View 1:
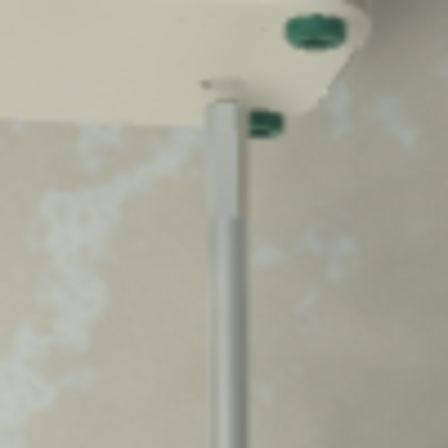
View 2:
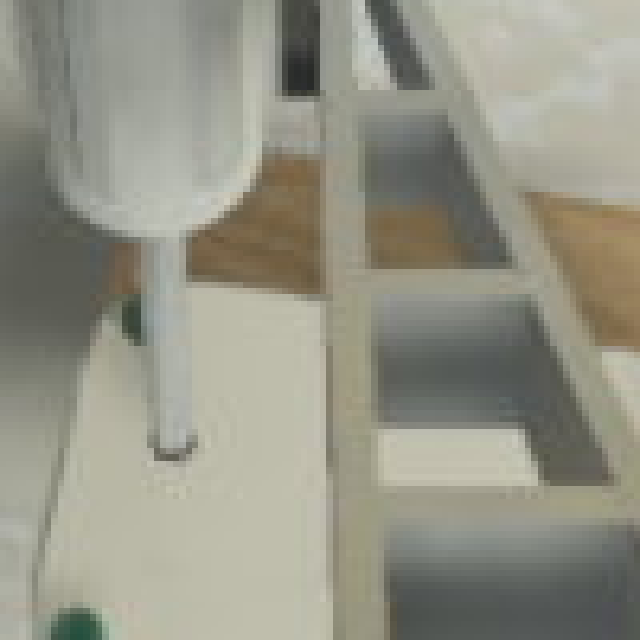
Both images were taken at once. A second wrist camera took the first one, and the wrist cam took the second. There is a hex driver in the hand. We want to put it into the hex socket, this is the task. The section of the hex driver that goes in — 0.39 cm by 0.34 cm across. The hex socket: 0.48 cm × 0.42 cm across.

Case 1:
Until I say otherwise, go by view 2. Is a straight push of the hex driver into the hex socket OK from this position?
Not yet. Twist the hex driver 10° clockwise, as seen from its tail end. Then slide it straight in.
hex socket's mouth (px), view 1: x=225, y=84
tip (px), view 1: x=225, y=105
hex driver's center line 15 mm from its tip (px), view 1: x=227, y=277
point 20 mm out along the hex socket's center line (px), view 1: x=226, y=313
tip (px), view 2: x=172, y=435
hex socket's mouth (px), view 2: x=173, y=439
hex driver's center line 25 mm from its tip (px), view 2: x=165, y=321
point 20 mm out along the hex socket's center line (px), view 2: x=168, y=350
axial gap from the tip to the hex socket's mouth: 1.8 mm
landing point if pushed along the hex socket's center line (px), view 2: x=172, y=443
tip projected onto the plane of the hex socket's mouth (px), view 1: x=225, y=83

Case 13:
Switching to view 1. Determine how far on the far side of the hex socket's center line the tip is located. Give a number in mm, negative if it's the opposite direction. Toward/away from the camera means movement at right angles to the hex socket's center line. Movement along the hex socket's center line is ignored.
-0.3
